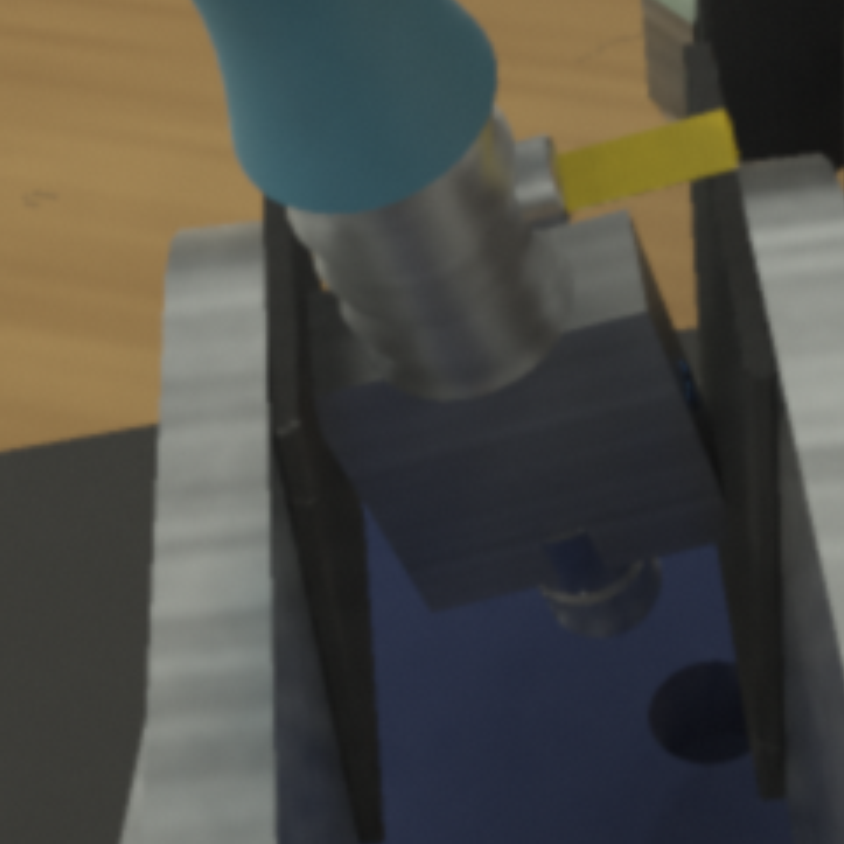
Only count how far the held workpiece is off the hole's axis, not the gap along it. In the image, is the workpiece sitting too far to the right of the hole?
No
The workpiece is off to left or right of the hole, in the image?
Left
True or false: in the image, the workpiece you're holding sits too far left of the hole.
True
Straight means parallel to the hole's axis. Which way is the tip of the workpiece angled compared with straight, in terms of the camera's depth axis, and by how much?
Away from the camera, 9°
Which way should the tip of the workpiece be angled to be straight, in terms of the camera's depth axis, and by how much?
Toward the camera, 9°
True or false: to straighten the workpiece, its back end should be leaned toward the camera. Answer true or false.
false
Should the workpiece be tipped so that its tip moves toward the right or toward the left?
Its tip should move toward the left.
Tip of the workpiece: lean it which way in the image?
Left
